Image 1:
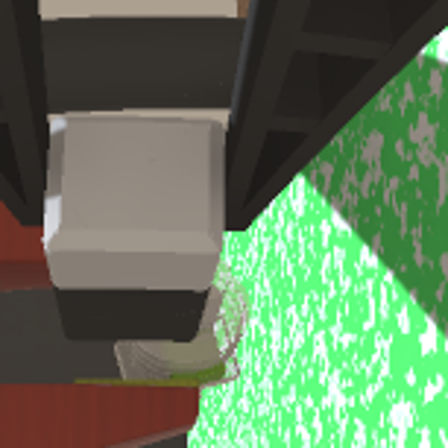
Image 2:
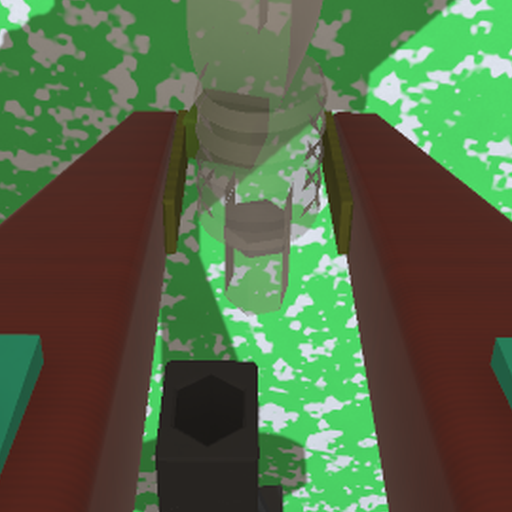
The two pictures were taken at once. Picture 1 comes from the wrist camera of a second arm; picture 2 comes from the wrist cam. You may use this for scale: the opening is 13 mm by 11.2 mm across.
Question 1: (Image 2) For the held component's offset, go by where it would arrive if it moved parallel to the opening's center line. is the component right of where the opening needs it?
yes
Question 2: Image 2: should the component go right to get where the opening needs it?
no
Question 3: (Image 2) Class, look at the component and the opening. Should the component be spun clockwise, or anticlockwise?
anticlockwise
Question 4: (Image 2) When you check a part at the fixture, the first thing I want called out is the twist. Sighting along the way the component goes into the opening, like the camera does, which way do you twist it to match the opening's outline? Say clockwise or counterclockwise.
counterclockwise
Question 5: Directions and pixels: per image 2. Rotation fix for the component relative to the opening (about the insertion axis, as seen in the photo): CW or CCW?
CCW
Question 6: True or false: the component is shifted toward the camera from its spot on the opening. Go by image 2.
False
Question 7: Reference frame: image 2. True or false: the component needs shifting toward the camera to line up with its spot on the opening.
True
